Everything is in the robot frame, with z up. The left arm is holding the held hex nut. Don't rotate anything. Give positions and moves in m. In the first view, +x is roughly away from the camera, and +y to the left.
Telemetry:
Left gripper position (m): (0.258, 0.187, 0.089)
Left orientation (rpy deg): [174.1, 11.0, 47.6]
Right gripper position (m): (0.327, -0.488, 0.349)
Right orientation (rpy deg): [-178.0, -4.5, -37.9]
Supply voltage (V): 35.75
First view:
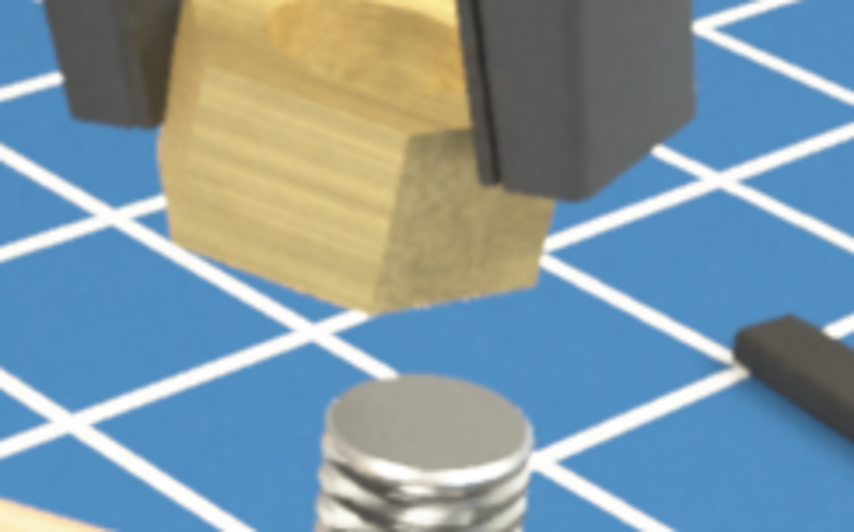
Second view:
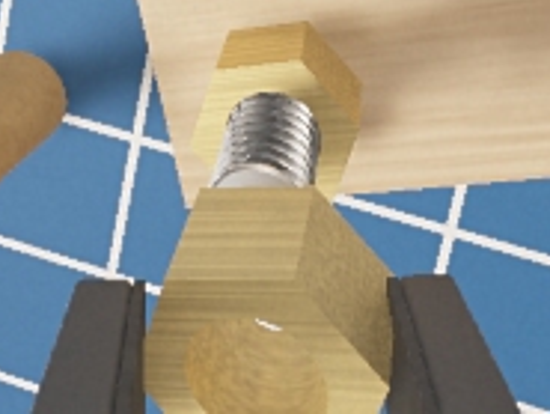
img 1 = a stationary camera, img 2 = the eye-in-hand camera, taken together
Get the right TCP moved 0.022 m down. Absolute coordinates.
(0.327, -0.488, 0.327)
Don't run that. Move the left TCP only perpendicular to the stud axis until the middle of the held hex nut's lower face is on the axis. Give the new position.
(0.259, 0.177, 0.089)
